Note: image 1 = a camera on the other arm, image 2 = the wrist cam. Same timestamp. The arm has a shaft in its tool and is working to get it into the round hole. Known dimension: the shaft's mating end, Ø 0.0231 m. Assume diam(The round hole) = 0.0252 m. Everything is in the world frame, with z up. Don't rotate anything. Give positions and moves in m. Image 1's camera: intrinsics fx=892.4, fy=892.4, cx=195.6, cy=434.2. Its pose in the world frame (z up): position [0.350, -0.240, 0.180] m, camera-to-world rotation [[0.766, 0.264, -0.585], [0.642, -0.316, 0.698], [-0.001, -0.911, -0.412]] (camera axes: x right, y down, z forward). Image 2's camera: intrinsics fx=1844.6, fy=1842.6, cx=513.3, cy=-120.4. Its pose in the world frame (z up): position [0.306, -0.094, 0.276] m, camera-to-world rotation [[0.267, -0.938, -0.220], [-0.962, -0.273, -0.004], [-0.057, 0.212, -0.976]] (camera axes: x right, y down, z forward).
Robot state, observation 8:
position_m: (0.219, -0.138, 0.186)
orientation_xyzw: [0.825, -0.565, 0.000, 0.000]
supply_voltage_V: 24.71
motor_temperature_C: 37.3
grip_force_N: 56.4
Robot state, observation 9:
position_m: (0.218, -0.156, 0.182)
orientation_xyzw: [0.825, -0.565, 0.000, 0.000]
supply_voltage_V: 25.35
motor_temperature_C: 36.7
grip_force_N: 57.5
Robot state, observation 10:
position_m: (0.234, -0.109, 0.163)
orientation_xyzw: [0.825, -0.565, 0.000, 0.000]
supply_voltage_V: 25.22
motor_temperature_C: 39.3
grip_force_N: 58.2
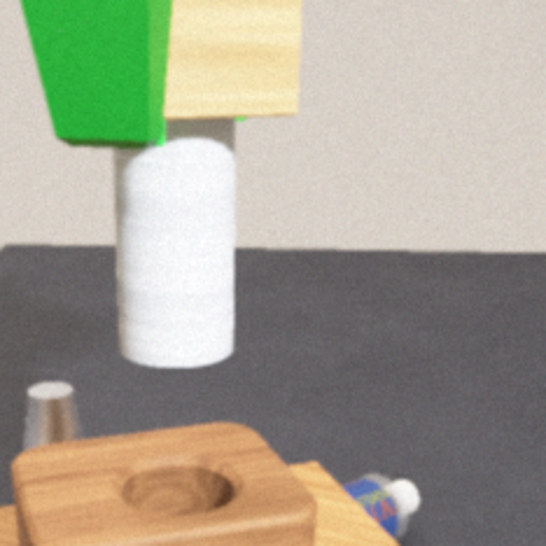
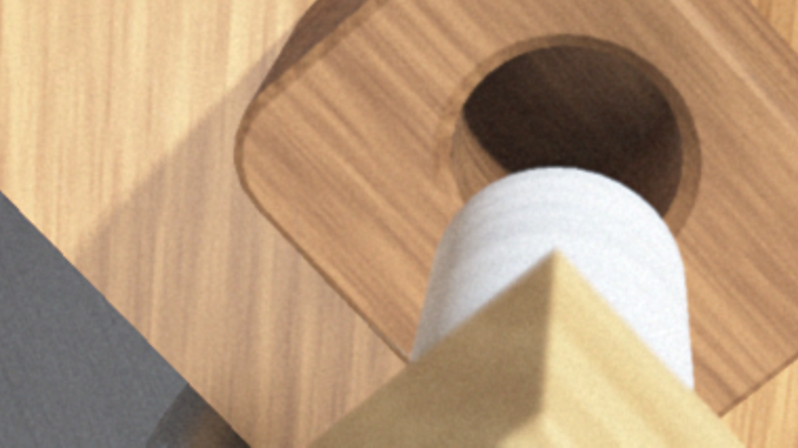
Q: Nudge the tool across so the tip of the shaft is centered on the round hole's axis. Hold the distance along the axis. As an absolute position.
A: (0.234, -0.109, 0.163)
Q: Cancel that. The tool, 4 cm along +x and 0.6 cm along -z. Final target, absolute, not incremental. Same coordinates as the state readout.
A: (0.274, -0.109, 0.157)
